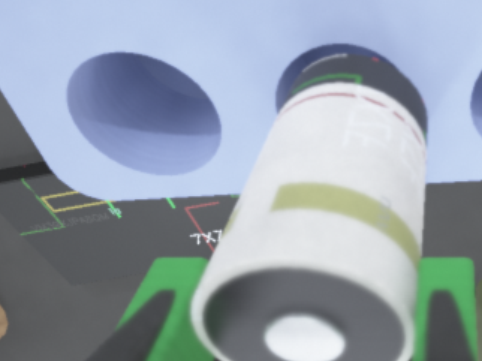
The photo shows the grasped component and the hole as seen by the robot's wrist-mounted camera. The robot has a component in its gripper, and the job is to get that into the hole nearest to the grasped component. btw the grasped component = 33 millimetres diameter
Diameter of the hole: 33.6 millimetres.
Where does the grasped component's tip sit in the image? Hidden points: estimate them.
(358,120)
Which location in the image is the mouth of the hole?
(346,109)
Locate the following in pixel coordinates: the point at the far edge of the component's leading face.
(352,175)
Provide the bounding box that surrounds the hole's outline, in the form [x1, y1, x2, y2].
[275, 43, 414, 165]
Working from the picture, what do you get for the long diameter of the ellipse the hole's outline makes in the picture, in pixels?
141
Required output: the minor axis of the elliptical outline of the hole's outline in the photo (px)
120
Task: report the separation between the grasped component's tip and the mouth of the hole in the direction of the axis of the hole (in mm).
6.6
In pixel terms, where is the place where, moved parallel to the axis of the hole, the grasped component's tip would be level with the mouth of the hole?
(359,106)
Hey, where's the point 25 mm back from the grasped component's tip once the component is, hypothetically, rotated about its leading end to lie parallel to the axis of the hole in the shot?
(353,185)
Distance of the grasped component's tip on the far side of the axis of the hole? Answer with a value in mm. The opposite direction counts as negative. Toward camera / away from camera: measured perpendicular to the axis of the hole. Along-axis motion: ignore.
-1.5
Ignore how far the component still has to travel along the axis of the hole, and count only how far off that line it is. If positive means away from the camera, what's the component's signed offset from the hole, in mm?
-1.5 mm
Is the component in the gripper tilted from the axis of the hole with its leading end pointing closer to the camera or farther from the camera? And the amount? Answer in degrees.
1° closer
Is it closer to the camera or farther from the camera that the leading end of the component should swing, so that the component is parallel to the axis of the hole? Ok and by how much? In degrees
1° farther
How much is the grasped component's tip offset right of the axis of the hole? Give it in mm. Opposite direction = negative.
3.0
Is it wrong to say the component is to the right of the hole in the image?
No
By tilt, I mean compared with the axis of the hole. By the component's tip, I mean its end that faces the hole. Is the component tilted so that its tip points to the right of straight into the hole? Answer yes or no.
yes
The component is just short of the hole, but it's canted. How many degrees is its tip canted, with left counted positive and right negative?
-5°
